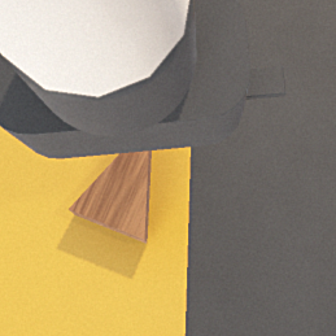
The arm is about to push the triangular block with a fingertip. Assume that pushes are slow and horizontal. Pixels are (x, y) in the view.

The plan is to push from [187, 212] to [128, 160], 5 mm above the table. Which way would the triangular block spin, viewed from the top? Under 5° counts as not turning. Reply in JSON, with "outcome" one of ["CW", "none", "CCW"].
{"outcome": "CCW"}
